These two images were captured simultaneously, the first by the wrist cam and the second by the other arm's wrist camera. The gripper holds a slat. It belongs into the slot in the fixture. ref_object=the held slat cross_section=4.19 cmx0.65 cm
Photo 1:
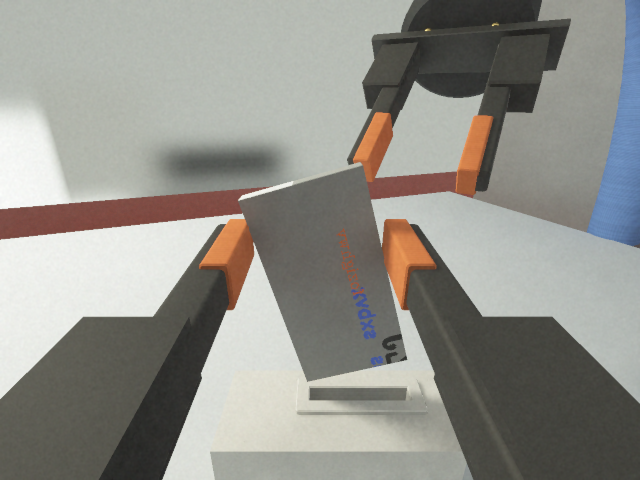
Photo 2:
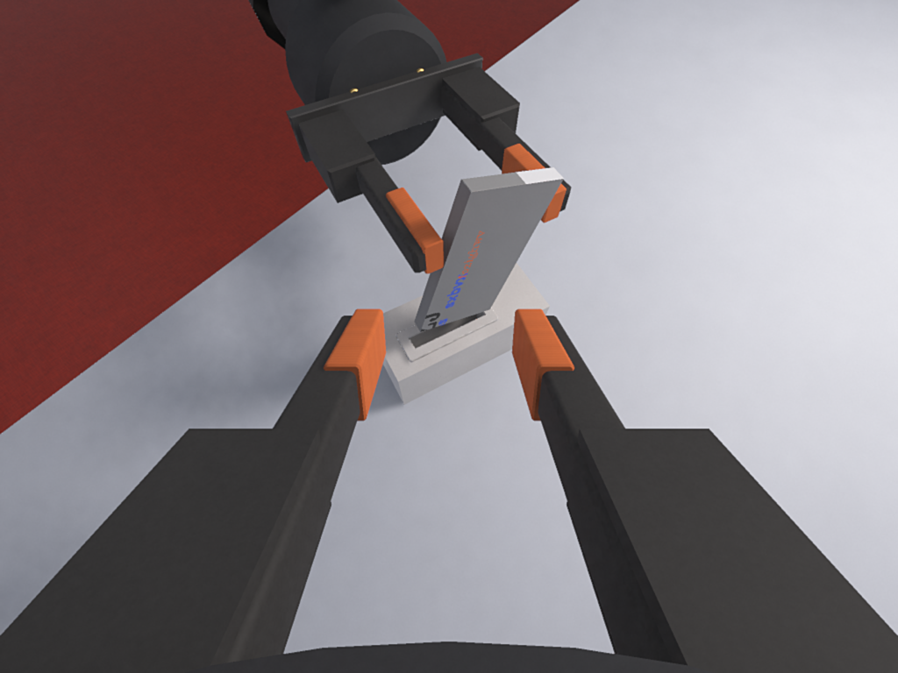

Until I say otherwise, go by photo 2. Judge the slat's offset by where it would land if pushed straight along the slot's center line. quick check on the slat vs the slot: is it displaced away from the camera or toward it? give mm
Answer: toward the camera, 0.8 mm

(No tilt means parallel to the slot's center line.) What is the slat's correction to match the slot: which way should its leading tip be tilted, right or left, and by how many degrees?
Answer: Right, 13.4 degrees

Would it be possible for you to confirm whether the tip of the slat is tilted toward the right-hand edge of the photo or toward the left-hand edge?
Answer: It is tilted toward the left-hand edge.

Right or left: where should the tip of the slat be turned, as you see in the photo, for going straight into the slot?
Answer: right

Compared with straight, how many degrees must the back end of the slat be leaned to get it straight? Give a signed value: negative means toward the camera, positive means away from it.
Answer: -8.5°

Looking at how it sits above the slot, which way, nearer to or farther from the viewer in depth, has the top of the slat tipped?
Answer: Away from the viewer

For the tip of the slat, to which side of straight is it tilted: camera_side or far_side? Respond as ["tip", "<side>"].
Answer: ["tip", "camera_side"]

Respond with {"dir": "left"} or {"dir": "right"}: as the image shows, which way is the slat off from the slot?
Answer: {"dir": "right"}

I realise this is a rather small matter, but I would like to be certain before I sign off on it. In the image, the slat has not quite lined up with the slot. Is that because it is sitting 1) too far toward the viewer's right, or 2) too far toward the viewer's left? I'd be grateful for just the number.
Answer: 1
